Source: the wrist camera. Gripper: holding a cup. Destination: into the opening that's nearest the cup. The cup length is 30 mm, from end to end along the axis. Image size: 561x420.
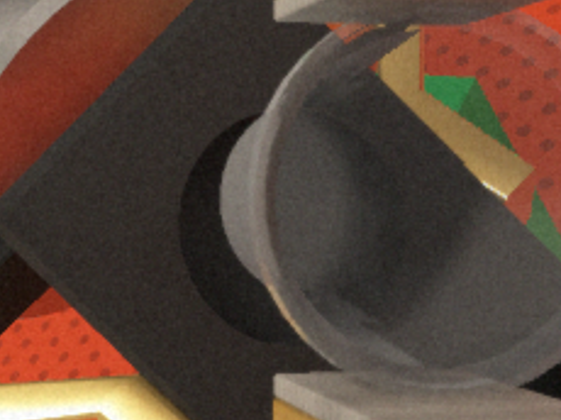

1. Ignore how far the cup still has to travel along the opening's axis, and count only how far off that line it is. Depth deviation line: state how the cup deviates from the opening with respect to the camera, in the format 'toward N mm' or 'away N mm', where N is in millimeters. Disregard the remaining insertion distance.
toward 5.4 mm
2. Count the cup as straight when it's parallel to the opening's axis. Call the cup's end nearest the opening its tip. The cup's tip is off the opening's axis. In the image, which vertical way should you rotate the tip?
Down
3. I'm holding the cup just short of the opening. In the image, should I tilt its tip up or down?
Down
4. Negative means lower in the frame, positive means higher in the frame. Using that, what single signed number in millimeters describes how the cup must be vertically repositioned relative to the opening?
-2.7 mm
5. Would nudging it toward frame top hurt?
Yes
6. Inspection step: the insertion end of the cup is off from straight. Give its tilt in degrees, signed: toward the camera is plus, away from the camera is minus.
-2°
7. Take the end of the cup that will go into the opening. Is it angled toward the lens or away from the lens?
Away from the lens
